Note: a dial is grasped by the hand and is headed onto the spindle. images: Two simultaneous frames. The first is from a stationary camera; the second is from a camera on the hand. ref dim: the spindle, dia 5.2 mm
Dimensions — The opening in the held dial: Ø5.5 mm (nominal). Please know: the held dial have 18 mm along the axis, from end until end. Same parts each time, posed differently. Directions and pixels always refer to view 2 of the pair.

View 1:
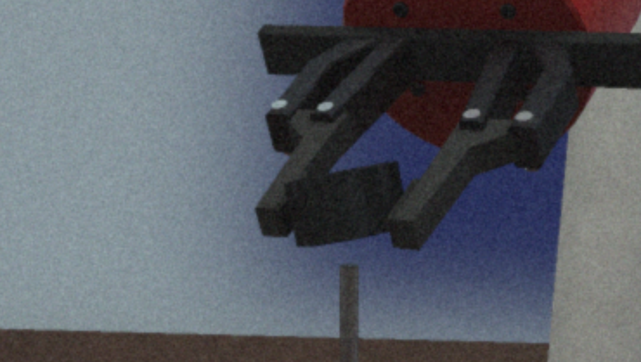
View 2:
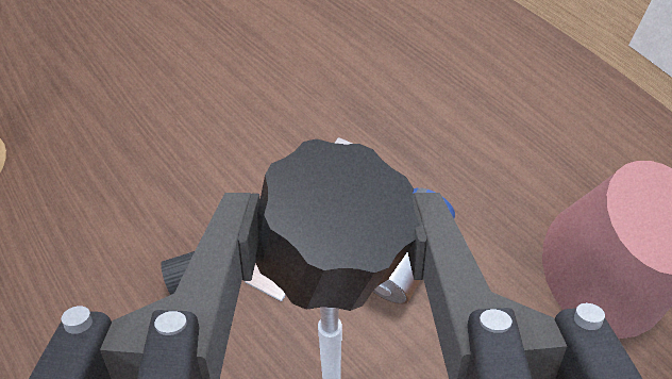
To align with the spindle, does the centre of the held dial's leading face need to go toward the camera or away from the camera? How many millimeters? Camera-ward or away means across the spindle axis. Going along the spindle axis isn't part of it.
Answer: away, 1 mm
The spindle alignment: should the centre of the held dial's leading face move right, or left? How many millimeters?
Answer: right, 1 mm
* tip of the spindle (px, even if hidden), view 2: (328, 261)
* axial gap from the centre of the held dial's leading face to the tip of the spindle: 8 mm

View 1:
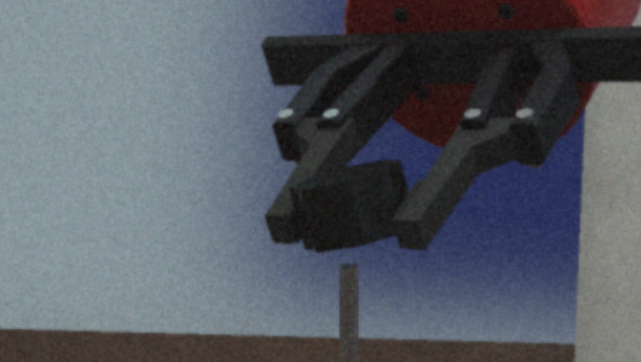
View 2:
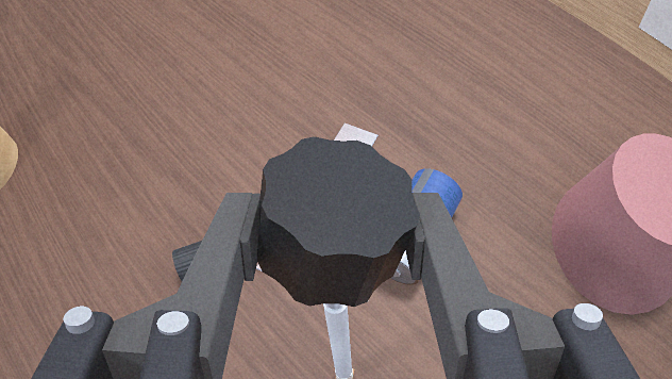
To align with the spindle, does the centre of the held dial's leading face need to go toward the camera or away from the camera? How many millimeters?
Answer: away, 7 mm
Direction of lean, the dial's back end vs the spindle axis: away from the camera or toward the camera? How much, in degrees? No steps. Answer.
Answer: away, 5°
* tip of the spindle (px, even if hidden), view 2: (327, 233)
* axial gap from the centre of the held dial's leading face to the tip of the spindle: 7 mm
